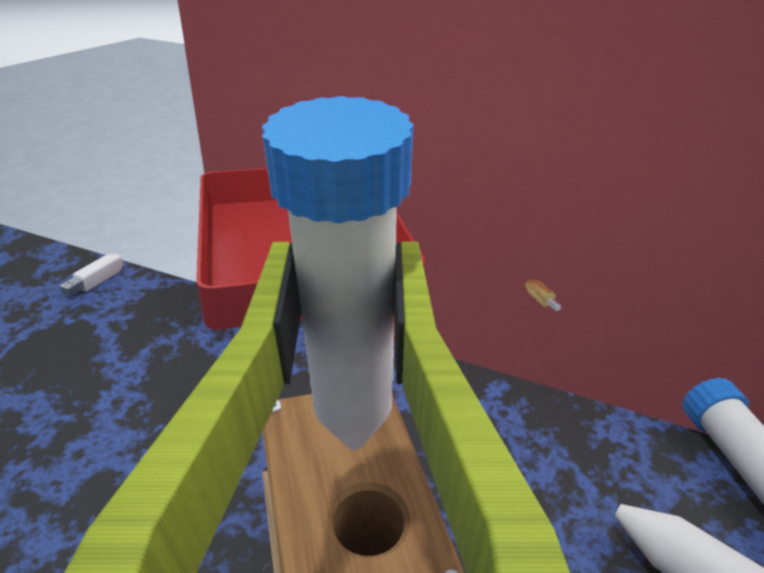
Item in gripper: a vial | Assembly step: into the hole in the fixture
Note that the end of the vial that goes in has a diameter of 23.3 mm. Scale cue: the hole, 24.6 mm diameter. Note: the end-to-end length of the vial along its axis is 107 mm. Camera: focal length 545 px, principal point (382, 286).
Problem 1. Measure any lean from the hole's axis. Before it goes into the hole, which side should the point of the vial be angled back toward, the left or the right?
It should be angled back toward the left.
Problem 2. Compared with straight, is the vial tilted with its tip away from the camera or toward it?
It's tilted with its tip away from the camera.
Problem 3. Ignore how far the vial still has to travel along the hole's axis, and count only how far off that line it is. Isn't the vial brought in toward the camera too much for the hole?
No
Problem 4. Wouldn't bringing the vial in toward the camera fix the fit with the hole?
Yes
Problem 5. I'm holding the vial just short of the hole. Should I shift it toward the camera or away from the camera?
I should shift it toward the camera.
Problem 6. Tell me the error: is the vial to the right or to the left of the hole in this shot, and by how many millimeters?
To the left, 5.2 millimeters
